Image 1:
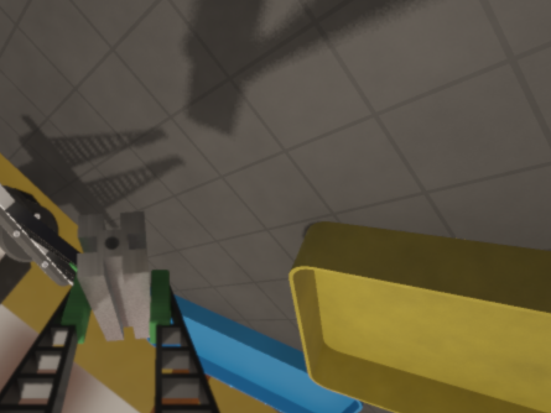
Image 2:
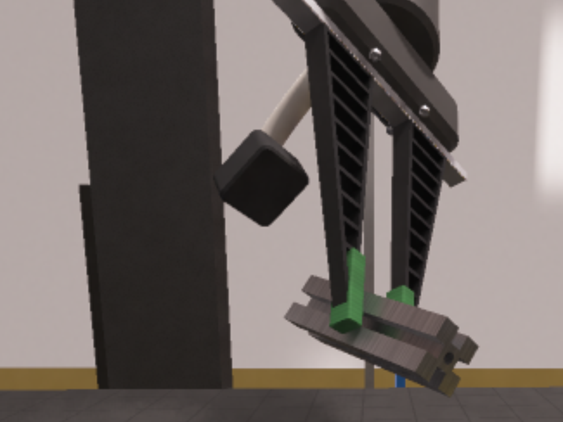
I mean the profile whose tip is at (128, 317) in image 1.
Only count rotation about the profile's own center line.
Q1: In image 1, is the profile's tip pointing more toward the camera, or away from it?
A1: away
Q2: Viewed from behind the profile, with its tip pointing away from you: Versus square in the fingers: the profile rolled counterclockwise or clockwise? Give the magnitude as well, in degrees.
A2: 5° counterclockwise
